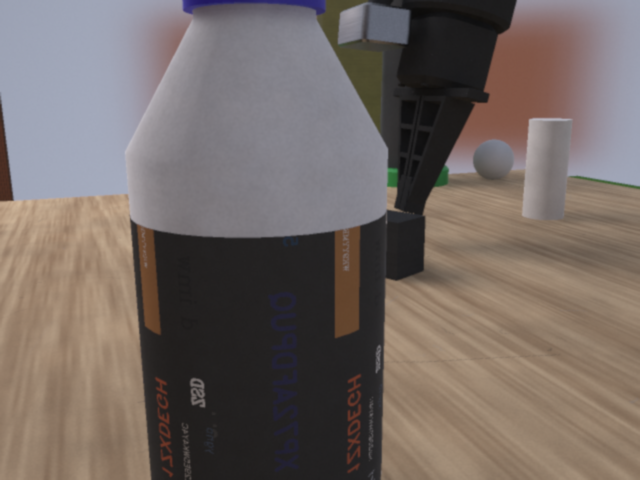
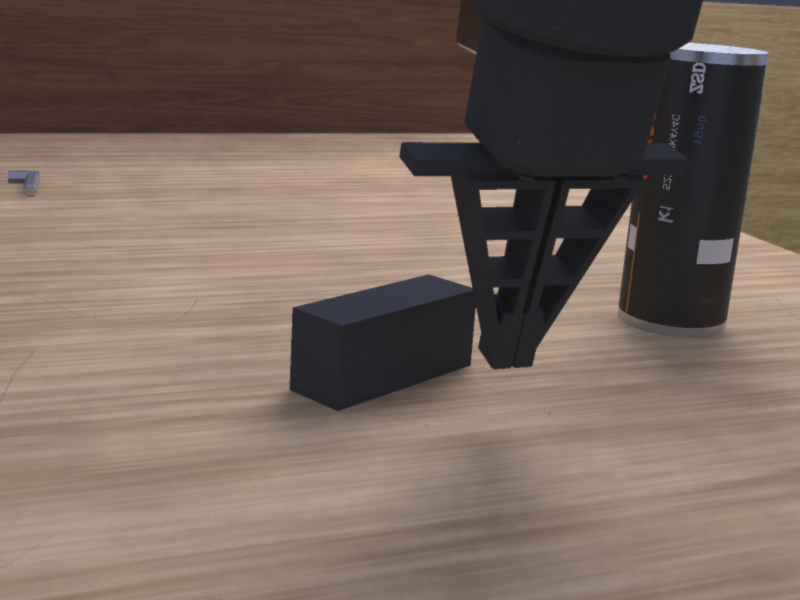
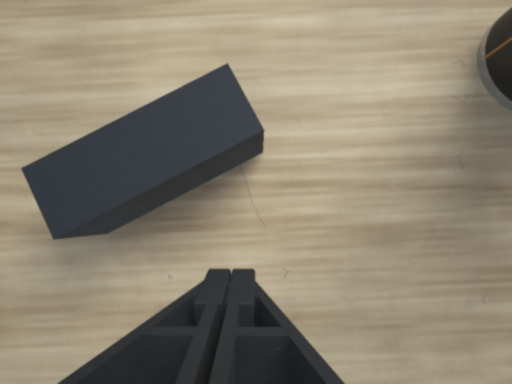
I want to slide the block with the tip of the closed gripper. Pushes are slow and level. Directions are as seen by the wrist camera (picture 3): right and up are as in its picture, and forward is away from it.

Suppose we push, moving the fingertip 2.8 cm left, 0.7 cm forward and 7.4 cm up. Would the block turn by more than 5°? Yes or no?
Yes

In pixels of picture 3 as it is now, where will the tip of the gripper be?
[161, 89]

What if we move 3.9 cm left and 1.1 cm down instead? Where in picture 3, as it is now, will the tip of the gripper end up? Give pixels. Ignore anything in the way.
[122, 320]
